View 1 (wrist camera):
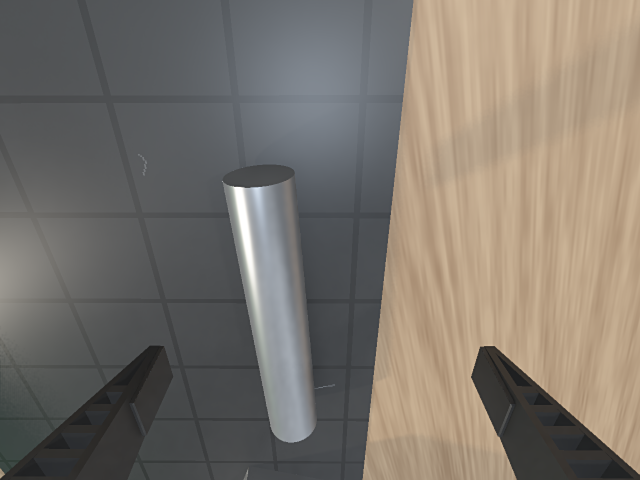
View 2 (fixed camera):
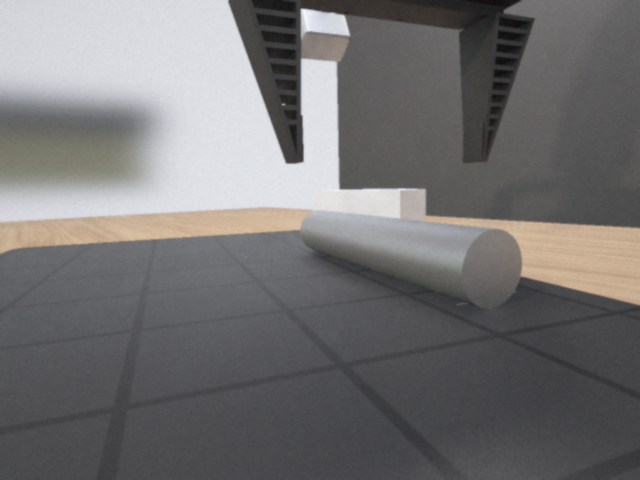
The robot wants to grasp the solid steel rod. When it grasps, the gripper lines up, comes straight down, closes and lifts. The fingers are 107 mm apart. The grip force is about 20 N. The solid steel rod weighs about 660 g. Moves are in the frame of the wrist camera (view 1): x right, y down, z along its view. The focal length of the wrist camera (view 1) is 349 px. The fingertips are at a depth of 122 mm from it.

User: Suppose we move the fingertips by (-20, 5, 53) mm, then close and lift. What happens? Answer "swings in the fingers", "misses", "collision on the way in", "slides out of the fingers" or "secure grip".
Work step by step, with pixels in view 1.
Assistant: Open fingertips: (175, 334) and (387, 334)
Their height above the table: 10 mm
Way in: clear.
The fingers overlap it by 17 mm from their tips.
Width at the pads: 27 mm
Once gripped, the pads press on it head-on.
Weight: about 660 g
Center of mass: (280, 323), 11 mm horizontally from the middle of where it's gripped
The pads can hold that.
Answer: secure grip
